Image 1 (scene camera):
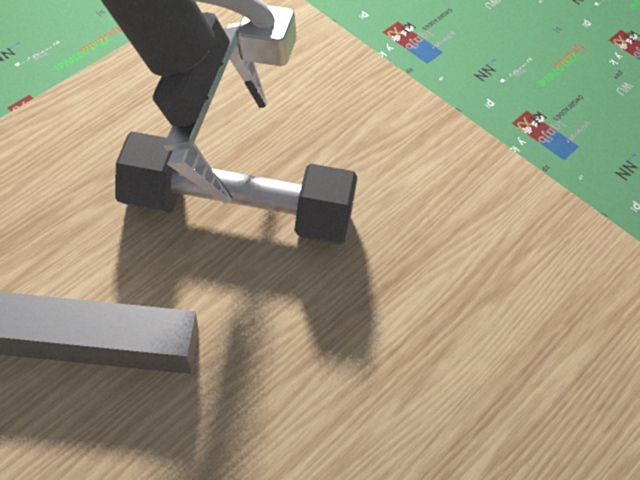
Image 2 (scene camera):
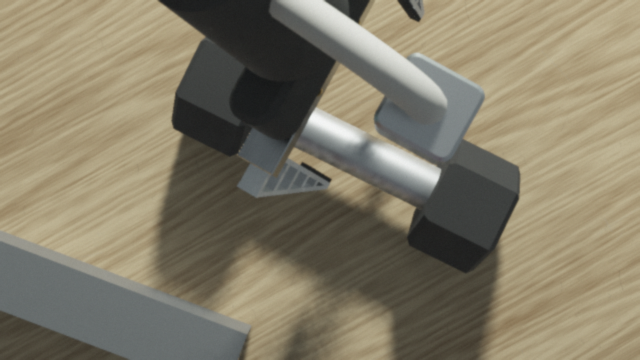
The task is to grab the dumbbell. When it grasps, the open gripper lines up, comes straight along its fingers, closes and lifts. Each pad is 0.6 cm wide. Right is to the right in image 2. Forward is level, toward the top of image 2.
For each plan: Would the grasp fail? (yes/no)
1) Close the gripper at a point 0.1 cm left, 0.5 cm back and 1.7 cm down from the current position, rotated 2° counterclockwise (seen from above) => no
